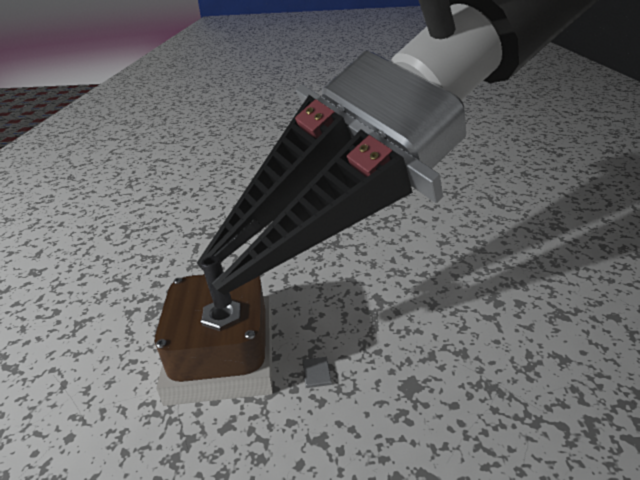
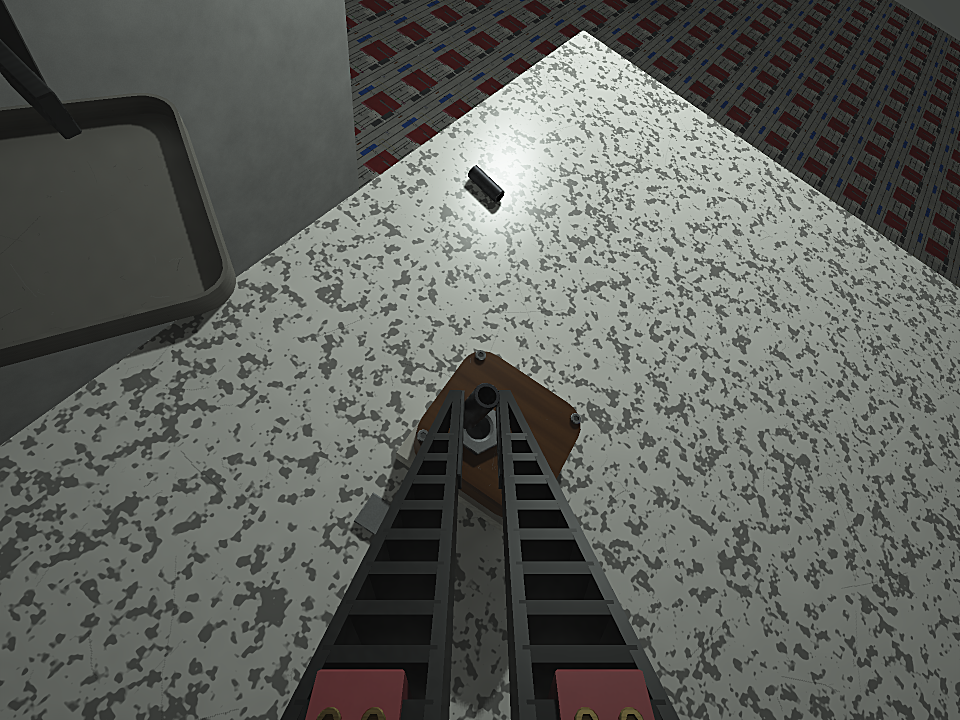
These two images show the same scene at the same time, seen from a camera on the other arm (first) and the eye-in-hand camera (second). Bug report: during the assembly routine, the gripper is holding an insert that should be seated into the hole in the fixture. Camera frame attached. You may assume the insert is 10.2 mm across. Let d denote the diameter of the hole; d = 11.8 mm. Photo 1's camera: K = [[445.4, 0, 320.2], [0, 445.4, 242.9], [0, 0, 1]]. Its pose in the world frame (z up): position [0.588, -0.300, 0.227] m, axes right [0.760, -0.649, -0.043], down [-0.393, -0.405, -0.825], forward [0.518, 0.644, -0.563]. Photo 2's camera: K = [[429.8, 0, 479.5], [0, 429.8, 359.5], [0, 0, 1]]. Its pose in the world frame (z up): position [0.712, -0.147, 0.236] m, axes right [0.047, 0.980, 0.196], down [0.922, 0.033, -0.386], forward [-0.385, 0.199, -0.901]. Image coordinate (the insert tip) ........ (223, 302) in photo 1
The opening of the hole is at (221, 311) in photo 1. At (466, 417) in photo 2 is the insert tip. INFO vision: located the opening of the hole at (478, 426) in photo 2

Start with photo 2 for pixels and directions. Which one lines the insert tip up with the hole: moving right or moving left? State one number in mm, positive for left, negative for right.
-7.7
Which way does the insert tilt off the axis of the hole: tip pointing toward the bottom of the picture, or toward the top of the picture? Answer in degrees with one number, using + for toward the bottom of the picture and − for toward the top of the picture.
2
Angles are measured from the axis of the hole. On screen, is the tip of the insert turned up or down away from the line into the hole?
down
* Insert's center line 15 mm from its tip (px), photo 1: (216, 281)
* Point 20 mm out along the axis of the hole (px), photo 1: (215, 285)
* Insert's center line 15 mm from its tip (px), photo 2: (476, 406)
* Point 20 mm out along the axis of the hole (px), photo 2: (487, 414)
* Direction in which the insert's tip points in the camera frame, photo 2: [-0.29, 0.40, 0.87]
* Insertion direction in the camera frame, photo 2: [-0.20, 0.39, 0.90]
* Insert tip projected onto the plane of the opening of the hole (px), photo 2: (462, 425)
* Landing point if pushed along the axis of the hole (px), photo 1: (226, 318)
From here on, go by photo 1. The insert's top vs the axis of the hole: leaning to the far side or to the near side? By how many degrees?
5° to the far side
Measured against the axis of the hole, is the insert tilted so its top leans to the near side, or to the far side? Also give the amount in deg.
5° to the far side
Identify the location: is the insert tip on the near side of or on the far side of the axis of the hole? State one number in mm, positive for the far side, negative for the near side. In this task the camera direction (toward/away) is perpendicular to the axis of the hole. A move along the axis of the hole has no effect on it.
-7.4
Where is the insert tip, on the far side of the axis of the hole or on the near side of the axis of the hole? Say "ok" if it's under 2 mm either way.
Near side
